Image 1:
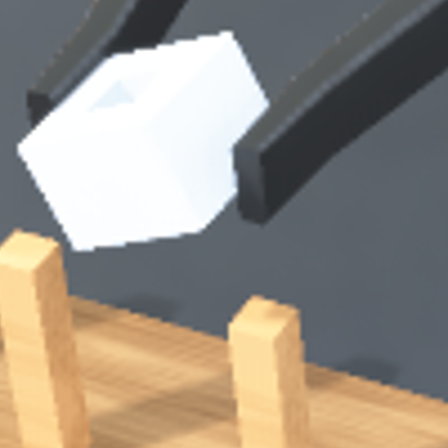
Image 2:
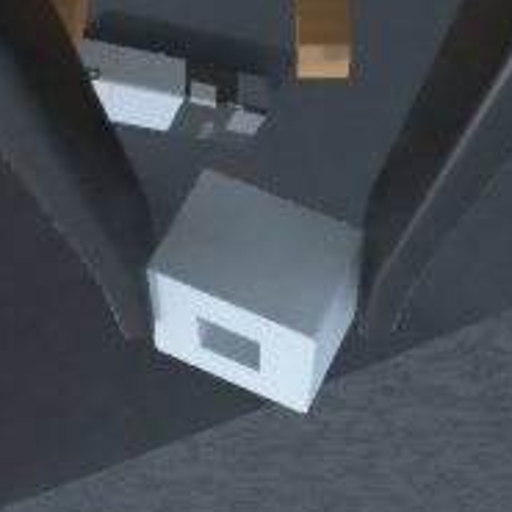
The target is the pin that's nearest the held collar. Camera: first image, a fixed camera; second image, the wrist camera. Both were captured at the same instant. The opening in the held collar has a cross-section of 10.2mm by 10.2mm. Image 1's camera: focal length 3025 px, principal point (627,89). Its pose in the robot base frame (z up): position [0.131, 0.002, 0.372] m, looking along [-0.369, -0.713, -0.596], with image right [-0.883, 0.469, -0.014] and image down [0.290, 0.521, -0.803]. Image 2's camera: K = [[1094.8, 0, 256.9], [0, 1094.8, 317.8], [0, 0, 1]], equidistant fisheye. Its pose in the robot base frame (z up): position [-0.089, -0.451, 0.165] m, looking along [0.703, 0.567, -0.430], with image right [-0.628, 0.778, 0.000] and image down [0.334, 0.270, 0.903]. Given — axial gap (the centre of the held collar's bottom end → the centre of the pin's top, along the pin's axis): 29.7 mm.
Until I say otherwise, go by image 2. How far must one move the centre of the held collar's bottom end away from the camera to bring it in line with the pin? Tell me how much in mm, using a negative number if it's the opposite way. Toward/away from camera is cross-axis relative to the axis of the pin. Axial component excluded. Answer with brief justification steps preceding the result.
Image 2: leading end at (283,245), pin at (323,62)
Image 1: leading end at (181,193), pin at (262,318)
Let g be the gap along the axis, d the offset away from image 2's camera, and s the offset to the right in image 2
s ≈ -7.2 mm
In image 2 it looks 28.0 mm out along the axis: 0.78 g + 0.63 d + 0.02 s = 28.0
In image 1 it looks 20.6 mm out along the axis: 0.76 g - 0.56 d - 0.32 s = 20.6
Solving: g = 29.8 mm, d = 7.8 mm
Answer: -7.8

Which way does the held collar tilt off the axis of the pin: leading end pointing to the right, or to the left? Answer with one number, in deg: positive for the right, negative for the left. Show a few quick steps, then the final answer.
Leading end at (283,245)
10 mm back along its center line: (255,296)
If it were straight, that would be at (283,302)
The difference has a component of 28.3 px to the left
At about 6.62 px/mm, that's 28.3 / 6.62 = 4.3 mm
Its rear end leans asin(4.3 / 10) = 25° that way, so its leading end points to the right
Answer: +25

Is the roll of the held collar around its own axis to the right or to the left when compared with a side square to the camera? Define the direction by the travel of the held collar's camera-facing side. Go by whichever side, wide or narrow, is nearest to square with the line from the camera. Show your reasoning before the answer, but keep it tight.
Across its leading end, its midline runs from (206,213) to (361,277)
Square to the camera, that would run from (208,204) to (358,285)
So it's rolled about 13° to the left
Answer: Left

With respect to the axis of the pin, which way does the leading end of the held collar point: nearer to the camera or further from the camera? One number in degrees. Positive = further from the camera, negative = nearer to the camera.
+3

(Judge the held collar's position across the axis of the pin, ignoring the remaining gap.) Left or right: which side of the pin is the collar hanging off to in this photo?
left

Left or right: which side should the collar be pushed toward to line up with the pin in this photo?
right

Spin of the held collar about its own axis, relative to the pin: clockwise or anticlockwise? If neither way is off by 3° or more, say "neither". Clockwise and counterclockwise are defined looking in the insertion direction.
neither
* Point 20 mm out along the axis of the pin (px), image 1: (251,222)
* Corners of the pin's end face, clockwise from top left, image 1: (252,296), (297,309), (273,340), (227,327)
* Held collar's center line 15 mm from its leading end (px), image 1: (137,112)
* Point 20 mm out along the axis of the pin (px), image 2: (328,163)
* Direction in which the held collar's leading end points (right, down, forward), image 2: [0.43, -0.80, 0.42]
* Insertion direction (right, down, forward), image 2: [0.00, -0.90, 0.43]
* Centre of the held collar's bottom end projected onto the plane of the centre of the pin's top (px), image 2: (281,92)
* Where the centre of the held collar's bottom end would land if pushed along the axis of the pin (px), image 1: (200,338)

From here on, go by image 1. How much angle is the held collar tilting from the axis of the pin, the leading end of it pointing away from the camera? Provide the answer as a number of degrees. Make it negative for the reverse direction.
-16

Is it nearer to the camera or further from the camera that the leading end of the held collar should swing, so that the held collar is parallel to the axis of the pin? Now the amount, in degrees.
Further, 16°

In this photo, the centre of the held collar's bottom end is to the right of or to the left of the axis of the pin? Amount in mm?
Left, 10.2 mm

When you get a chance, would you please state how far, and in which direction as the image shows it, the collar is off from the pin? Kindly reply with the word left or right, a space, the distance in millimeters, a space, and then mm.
left 10.2 mm

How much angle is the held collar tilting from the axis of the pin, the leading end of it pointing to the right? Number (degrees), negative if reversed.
+20

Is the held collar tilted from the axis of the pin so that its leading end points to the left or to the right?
Right
